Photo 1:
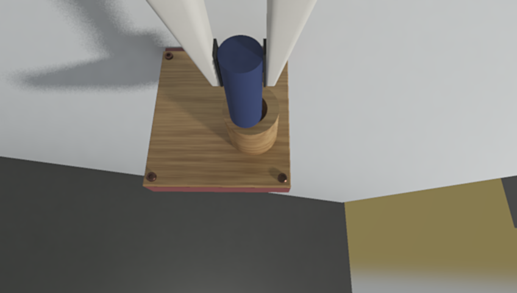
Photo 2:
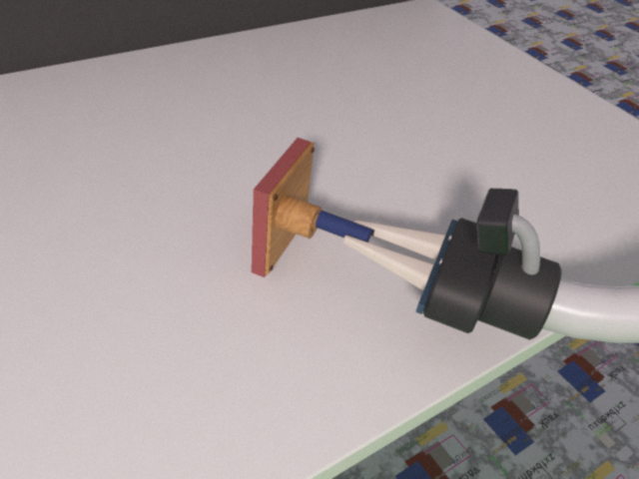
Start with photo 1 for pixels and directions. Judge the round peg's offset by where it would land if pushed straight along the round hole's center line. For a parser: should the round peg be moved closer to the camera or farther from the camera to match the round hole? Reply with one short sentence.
It should be moved farther from the camera.
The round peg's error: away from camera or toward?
Toward the camera.
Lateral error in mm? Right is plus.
-3 mm
